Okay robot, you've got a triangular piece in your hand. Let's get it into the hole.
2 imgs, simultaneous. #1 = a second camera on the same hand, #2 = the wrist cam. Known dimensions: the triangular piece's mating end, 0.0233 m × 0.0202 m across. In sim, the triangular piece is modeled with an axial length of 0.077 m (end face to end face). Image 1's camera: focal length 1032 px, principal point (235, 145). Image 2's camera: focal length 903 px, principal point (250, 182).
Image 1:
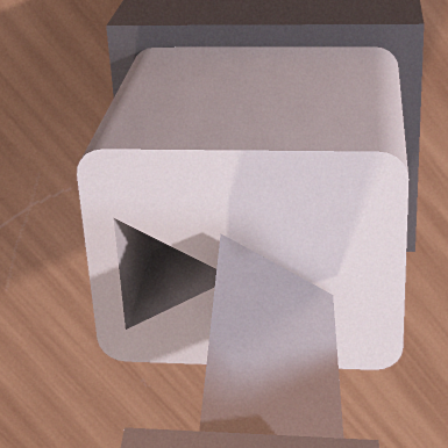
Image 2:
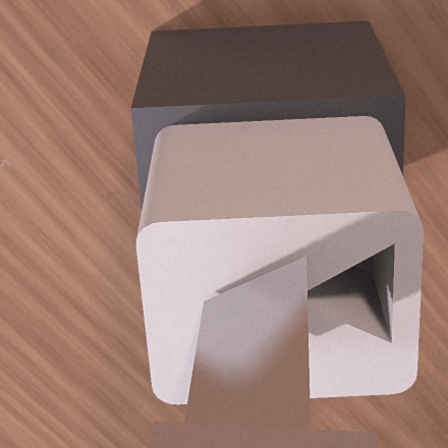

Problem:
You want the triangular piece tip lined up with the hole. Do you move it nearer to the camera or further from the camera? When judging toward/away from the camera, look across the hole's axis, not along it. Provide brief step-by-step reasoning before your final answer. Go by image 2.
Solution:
Image 2: tip at (270, 304), hole at (359, 296)
Image 1: tip at (257, 291), hole at (157, 276)
Let g be the gap along the axis, d the offset away from image 2's camera, and s the offset to the right in image 2
s ≈ -18.1 mm
In image 2 it looks -2.3 mm out along the axis: 0.56 g + 0.83 d + 0.07 s = -2.3
In image 1 it looks -2.7 mm out along the axis: 0.57 g - 0.74 d + 0.36 s = -2.7
Solving: g = 2.7 mm, d = -3.1 mm
So: further
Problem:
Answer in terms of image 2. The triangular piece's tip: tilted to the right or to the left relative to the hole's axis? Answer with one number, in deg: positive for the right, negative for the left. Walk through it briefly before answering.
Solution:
Tip at (270, 304)
30 mm back along its center line: (266, 401)
If it were straight, that would be at (277, 401)
The difference has a component of 11.1 px to the left
At about 5.79 px/mm, that's 11.1 / 5.79 = 1.9 mm
Its rear end leans asin(1.9 / 30) = 4° that way, so its tip points to the right
So: 4
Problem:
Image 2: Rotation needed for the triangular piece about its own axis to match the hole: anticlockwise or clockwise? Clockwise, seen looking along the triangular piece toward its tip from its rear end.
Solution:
anticlockwise
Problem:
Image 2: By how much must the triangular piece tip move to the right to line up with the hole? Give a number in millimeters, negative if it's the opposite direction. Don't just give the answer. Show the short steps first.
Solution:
Tip at (270, 304), hole at (359, 296)
Gap along the axis ≈ 2.7 mm
Pushed straight in, it lands at (269, 296)
Its miss has a component of 88.6 px to the left
Scale that way ≈ 4.88 px/mm
Offset = 88.6 / 4.88 = 18.2 mm
So: 18.2
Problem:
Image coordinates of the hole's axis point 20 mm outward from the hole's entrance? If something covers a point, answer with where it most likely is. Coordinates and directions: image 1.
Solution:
(136, 342)
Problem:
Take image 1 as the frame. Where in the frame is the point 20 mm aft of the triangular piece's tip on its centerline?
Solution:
(254, 361)
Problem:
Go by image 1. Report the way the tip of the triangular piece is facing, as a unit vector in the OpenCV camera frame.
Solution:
[0.04, -0.44, 0.90]
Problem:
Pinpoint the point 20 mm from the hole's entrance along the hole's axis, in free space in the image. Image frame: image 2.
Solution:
(373, 355)
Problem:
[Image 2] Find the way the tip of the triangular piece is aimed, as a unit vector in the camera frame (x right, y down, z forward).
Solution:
[0.04, -0.44, 0.90]
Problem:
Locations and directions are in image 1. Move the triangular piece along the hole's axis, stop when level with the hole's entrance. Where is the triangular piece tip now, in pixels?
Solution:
(258, 282)
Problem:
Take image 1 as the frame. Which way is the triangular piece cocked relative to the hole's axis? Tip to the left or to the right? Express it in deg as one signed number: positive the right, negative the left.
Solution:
-4
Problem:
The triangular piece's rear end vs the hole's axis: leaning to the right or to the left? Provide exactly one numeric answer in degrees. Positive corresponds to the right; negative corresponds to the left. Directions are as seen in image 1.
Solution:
4
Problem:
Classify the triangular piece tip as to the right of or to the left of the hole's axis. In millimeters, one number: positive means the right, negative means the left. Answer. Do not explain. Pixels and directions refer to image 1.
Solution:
18.1
